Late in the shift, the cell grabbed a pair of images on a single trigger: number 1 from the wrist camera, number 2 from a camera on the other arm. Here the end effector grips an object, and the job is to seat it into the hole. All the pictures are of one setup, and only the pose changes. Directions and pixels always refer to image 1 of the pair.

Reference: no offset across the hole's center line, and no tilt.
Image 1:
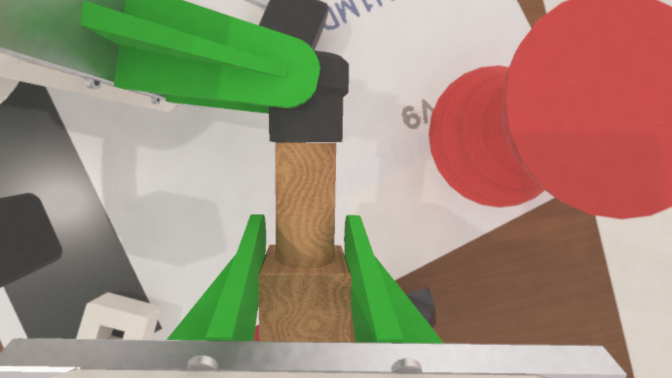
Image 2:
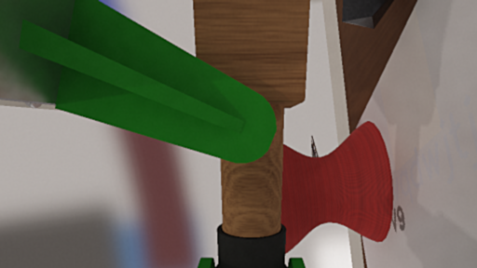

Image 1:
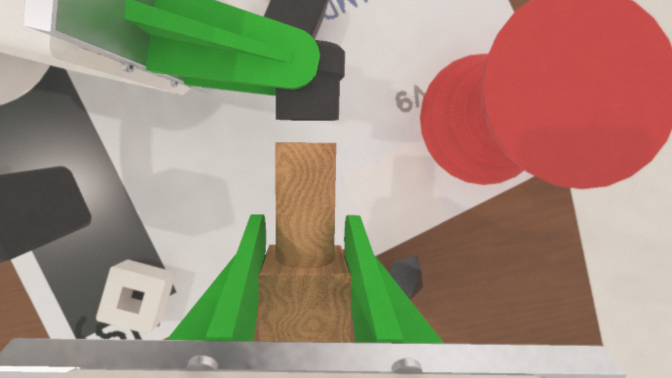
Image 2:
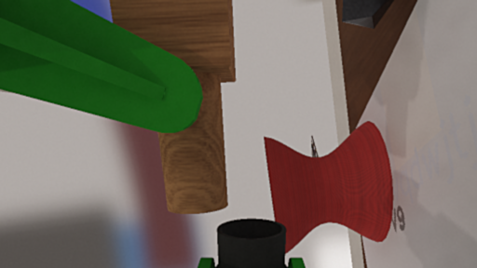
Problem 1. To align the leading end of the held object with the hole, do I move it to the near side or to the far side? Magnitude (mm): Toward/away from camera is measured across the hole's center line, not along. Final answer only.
16.7 mm to the far side

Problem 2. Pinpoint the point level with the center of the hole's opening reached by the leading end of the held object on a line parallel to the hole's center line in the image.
(306, 118)

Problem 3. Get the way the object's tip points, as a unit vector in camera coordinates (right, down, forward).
[0.01, -0.99, -0.12]
